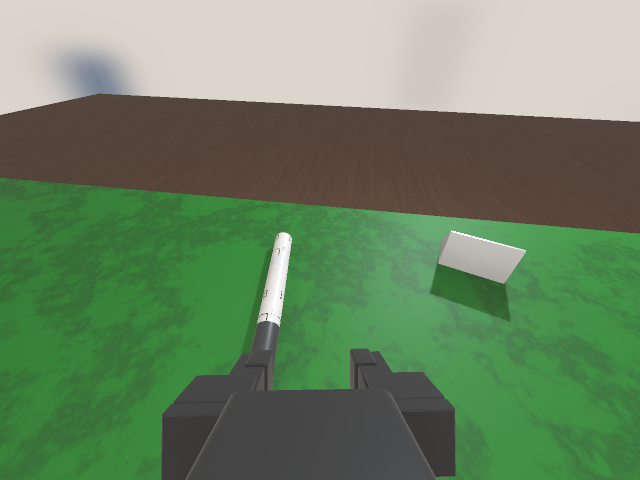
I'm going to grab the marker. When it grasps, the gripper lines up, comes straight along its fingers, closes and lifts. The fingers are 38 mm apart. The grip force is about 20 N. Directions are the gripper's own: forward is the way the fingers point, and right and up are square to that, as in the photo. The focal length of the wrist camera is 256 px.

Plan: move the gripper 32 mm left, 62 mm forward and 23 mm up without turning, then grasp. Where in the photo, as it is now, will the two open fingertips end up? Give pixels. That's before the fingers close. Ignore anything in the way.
(241, 297) and (293, 296)

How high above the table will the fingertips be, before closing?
17 mm

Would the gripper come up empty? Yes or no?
No

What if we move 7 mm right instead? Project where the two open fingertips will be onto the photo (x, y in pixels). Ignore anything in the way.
(287, 369) and (364, 368)

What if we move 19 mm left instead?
(233, 369) and (311, 368)

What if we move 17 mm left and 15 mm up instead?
(239, 338) and (316, 337)

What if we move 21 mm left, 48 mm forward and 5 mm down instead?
(253, 343) and (309, 342)
